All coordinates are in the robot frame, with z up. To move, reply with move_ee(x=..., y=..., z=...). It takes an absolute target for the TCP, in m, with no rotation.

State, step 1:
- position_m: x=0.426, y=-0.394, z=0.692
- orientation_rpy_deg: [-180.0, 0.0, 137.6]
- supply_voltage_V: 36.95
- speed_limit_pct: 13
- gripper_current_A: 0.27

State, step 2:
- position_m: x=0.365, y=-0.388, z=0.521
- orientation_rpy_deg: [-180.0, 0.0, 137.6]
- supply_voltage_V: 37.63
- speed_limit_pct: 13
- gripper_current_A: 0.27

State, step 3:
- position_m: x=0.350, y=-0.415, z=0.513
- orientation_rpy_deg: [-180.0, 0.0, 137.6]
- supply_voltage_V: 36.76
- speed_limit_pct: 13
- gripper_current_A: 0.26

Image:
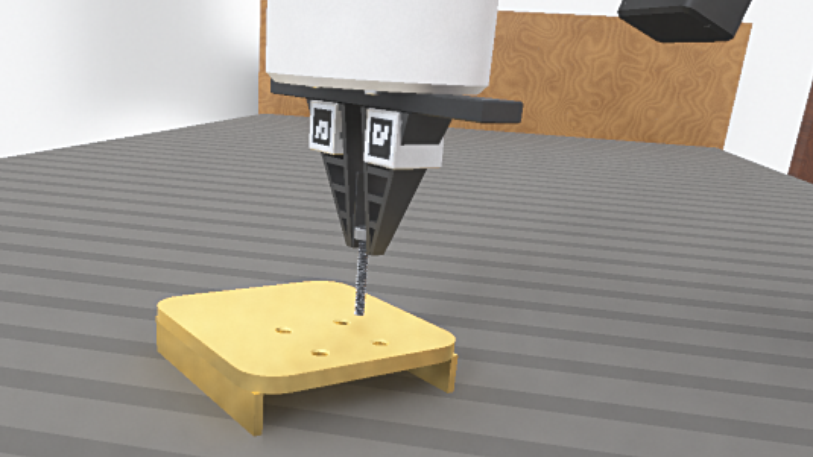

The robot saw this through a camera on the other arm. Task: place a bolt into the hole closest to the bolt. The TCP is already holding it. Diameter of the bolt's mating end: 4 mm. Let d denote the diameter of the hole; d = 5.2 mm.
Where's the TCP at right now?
x=0.350, y=-0.415, z=0.513

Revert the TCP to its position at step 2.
move_ee(x=0.365, y=-0.388, z=0.521)
